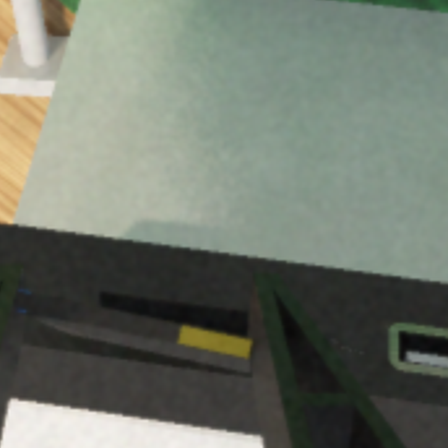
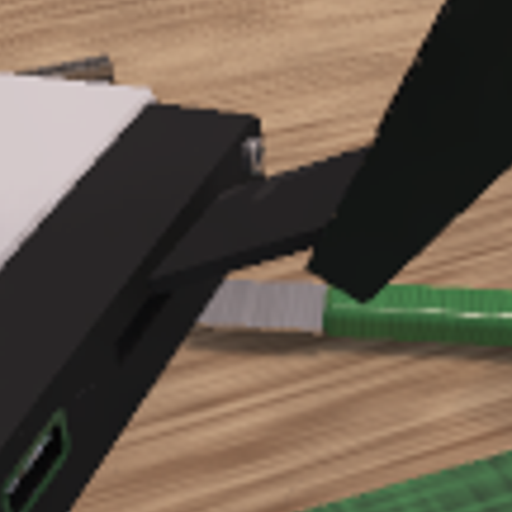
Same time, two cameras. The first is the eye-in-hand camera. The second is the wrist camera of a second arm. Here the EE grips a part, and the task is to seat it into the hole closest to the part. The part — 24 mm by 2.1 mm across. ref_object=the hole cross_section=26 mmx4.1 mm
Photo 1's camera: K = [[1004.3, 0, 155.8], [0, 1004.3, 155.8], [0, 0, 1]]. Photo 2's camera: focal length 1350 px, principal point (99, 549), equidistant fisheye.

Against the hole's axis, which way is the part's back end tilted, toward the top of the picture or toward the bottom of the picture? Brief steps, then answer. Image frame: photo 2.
Leading end at (188, 241)
20 mm back along its center line: (326, 198)
If it were straight, that would be at (342, 269)
The difference has a component of 65.0 px toward the top of the picture
At about 8.42 px/mm, that's 65.0 / 8.42 = 7.7 mm
Its back end leans asin(7.7 / 20) = 23° that way, so its leading end points toward the bottom of the picture
So: up
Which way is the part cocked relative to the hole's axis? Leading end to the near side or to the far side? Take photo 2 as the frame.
far side
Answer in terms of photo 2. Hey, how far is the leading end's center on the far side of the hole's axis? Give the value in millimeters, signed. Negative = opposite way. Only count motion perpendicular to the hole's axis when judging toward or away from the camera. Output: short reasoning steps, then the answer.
Photo 2: leading end at (188, 241), hole at (160, 296)
Photo 1: leading end at (160, 345), hole at (192, 316)
Let g be the gap along the axis, d the offset away from photo 2's camera, and s the offset downward in photo 2
s ≈ -7.4 mm
In photo 2 it looks 2.2 mm out along the axis: 0.93 g + 0.38 d + 0.01 s = 2.2
In photo 1 it looks -3.7 mm across the axis (right is positive): -0.76 d + 0.65 s = -3.7
Solving: g = 3.0 mm, d = -1.5 mm
So: -1.5
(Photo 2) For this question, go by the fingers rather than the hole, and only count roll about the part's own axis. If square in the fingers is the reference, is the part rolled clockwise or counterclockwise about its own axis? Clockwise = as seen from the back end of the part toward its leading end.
clockwise
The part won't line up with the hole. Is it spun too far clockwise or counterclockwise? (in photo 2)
It's spun 5° too far clockwise.
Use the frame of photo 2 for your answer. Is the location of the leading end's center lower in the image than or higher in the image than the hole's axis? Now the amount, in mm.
higher, 7.4 mm
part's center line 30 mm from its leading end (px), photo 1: (133, 325)
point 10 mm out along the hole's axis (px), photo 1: (195, 275)
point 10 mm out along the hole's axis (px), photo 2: (234, 310)
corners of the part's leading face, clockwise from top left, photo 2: (220, 192), (227, 206), (153, 295), (145, 280)
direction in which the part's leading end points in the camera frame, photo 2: [-0.76, 0.13, 0.64]
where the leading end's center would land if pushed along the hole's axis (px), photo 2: (166, 237)
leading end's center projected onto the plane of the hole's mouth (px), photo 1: (160, 357)
